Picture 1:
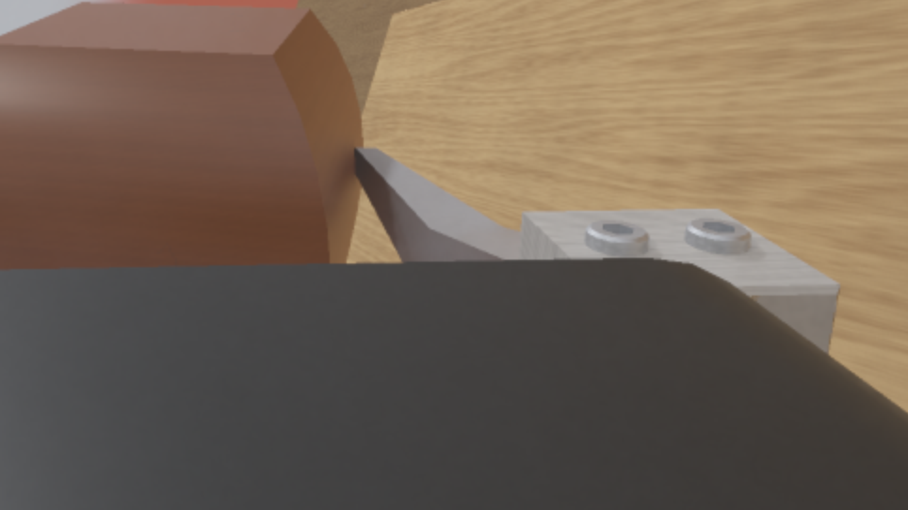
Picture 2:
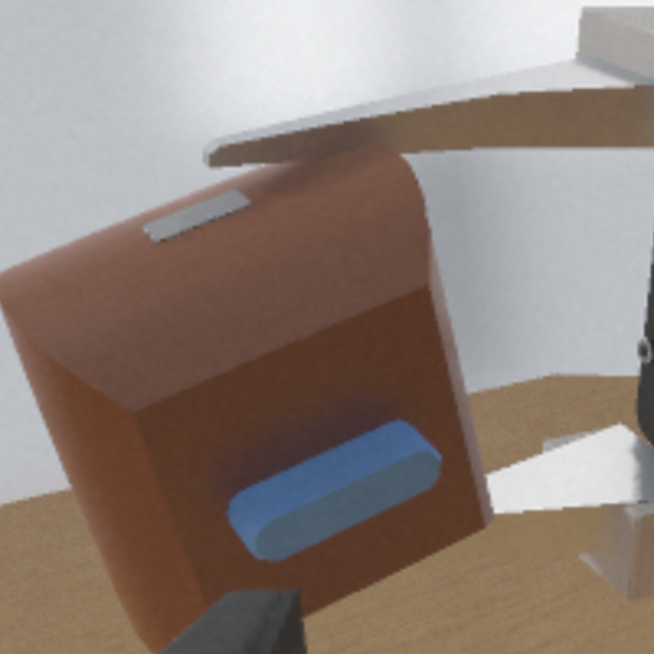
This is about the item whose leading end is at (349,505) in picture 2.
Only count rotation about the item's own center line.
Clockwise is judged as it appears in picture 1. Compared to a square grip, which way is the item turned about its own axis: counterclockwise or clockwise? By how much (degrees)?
Clockwise, 15 deg
